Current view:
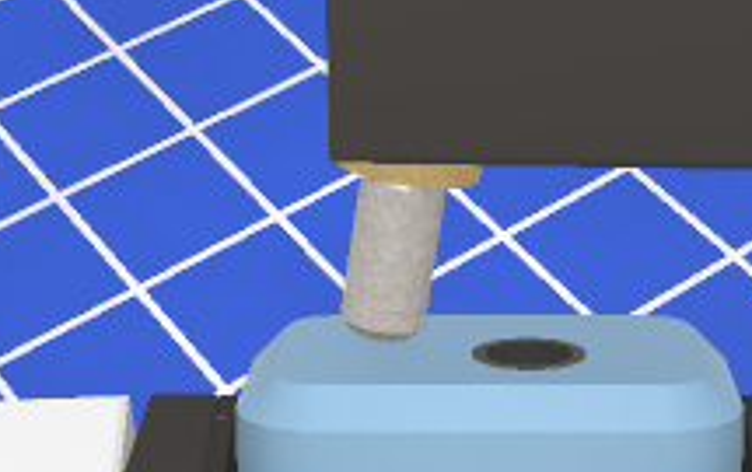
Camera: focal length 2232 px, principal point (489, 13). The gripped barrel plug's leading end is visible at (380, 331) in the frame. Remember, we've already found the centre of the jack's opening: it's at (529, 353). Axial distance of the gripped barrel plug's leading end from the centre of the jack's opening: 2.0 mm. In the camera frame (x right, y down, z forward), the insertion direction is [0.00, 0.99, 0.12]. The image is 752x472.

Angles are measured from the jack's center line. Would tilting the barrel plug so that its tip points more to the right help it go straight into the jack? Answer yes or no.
yes
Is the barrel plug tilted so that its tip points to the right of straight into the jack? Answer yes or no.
no
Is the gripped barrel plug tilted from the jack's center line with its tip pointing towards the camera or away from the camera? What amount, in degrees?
3° away
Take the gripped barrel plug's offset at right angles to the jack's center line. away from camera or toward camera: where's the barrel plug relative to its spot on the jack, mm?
toward camera, 1.6 mm
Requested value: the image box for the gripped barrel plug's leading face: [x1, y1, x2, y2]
[351, 321, 409, 341]
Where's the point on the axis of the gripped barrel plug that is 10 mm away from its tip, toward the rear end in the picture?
(403, 182)
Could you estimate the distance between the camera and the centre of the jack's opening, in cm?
14.8 cm
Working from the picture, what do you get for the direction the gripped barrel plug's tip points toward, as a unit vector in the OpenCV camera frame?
[-0.16, 0.97, 0.16]
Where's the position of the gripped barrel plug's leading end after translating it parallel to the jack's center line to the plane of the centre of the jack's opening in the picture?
(380, 361)
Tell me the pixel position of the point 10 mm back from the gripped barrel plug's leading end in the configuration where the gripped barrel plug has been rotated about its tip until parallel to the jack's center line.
(379, 179)
